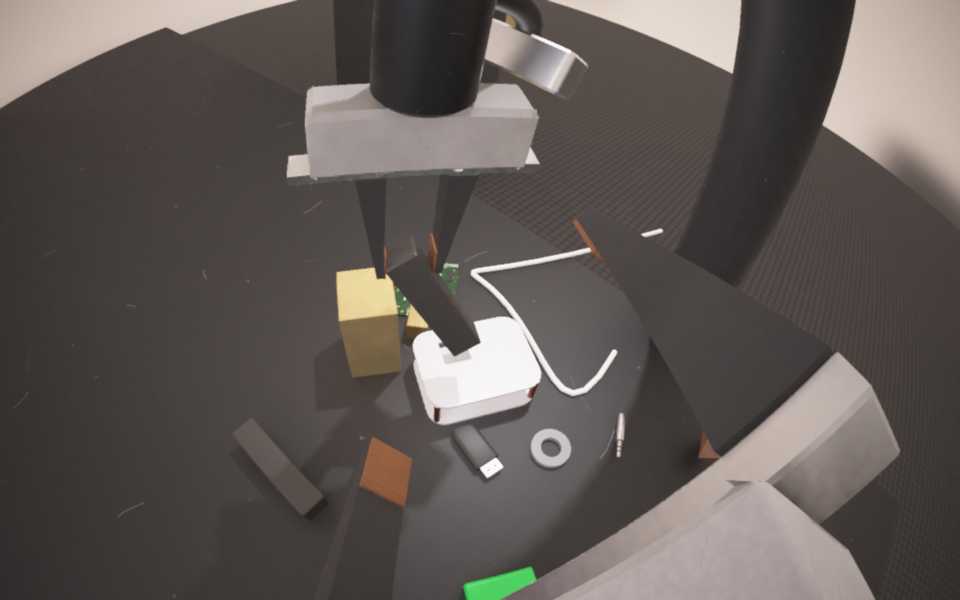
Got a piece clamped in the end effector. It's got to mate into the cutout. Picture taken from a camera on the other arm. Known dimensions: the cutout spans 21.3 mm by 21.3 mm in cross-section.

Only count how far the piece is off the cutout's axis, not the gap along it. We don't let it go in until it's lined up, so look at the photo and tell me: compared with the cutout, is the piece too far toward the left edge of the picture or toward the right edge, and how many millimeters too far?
Toward the right edge, 7 mm

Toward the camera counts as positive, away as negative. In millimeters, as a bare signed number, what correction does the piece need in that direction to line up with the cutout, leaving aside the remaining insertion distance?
-17

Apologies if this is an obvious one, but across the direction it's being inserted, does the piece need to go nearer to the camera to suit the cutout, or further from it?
further

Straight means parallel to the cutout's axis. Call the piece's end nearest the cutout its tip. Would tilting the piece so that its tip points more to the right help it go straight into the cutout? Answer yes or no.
no

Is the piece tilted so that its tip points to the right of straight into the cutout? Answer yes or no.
yes

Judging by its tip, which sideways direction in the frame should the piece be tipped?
Left

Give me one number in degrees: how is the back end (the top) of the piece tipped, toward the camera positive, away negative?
-2°
